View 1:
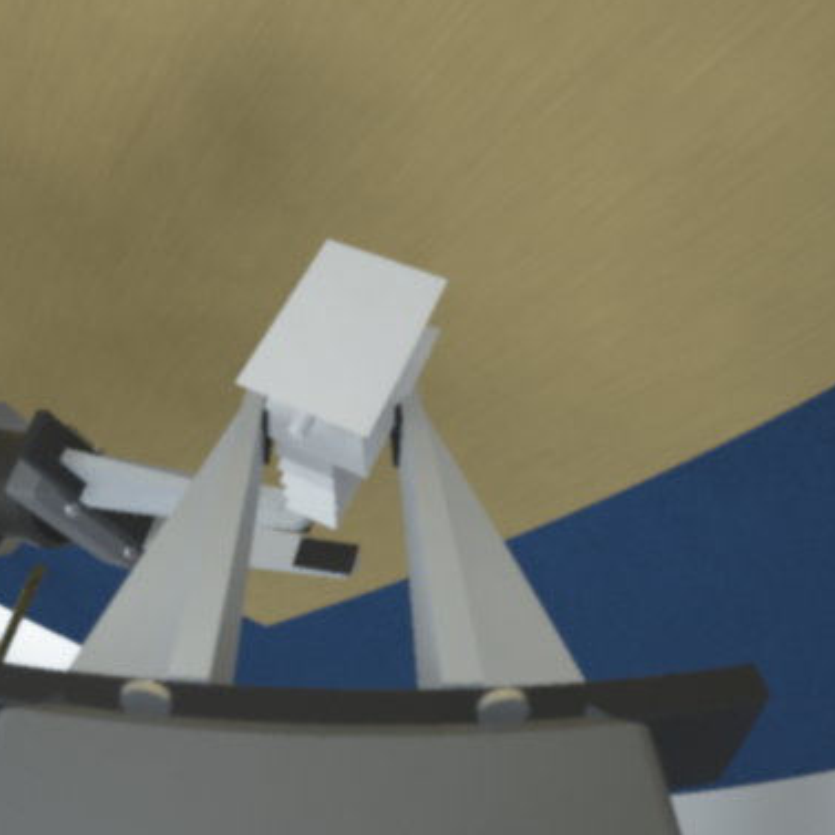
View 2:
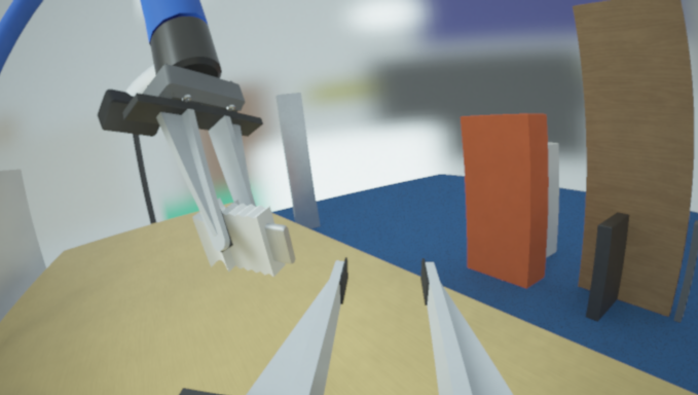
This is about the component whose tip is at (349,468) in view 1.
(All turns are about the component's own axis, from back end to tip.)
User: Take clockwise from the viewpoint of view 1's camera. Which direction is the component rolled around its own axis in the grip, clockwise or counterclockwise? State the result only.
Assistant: clockwise
